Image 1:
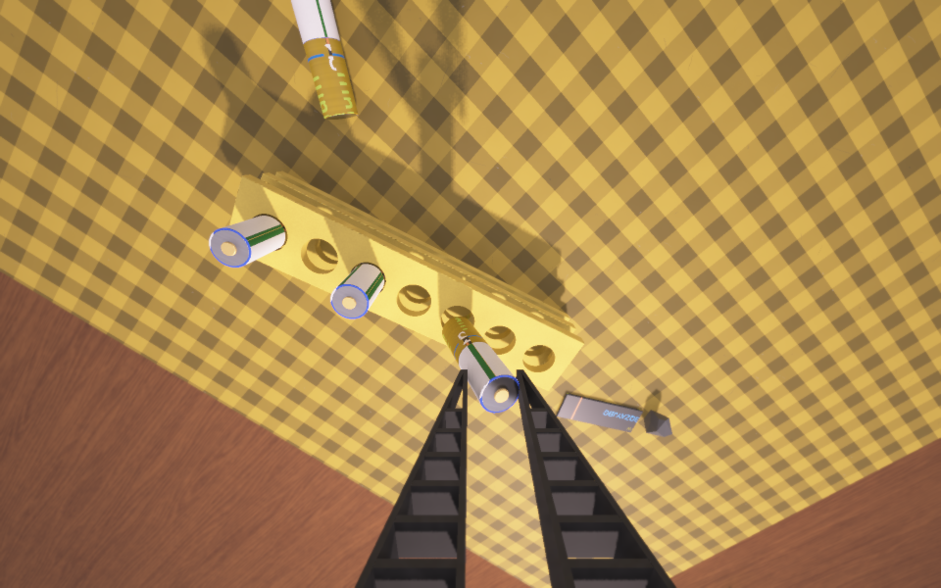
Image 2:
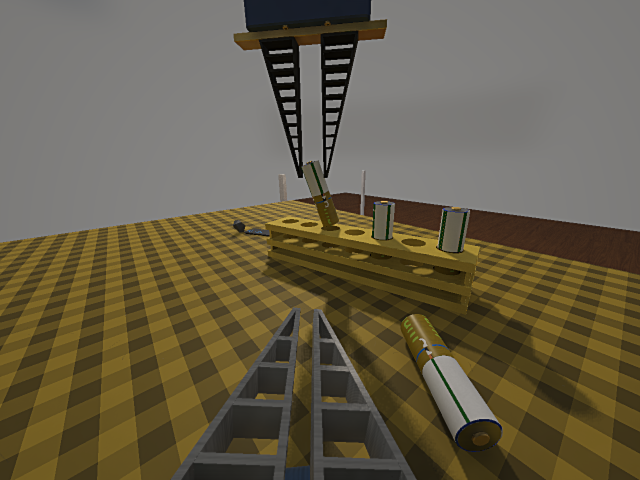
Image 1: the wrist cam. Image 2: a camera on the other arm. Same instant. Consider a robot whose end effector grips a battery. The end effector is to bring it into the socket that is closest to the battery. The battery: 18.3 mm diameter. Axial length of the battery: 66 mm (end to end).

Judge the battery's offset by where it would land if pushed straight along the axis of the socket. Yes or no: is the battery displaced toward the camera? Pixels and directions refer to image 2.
No

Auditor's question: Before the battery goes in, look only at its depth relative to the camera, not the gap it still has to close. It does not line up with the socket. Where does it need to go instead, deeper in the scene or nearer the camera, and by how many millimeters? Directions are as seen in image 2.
Nearer the camera, 4.1 mm

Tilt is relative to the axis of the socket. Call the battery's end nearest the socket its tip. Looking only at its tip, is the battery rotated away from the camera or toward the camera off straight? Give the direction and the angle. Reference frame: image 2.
Away from the camera, 2°

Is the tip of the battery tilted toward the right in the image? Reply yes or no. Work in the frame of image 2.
yes
